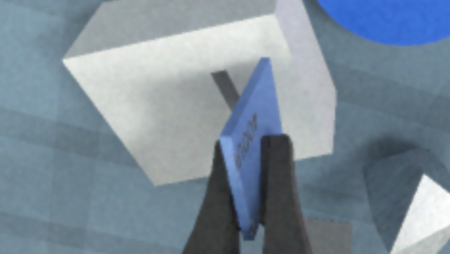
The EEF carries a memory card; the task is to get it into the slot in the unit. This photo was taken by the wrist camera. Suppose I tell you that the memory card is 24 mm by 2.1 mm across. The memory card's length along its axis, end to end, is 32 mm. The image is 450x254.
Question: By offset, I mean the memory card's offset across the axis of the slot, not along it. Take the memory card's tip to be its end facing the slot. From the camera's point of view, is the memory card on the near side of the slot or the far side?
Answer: The near side.
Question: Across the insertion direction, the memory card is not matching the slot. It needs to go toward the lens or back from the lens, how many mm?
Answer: Back from the lens, 7.0 mm.
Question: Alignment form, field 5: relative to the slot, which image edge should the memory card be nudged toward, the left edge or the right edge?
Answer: Left edge
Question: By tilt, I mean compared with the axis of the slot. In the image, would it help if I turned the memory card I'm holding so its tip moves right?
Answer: No
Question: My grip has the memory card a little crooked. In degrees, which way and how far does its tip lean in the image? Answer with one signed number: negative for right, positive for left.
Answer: -6°
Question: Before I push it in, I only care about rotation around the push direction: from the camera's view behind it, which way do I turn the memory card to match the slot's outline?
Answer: Counterclockwise
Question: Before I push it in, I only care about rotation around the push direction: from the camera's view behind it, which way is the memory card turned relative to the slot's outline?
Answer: Clockwise
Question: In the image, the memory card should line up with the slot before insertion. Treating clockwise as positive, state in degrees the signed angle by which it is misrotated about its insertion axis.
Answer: +10°
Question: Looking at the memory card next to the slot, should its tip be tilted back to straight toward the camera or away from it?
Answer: Its tip should be tilted back toward the camera.
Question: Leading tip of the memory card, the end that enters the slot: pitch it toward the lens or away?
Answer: Toward the lens
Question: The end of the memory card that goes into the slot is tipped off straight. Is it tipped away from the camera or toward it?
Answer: away
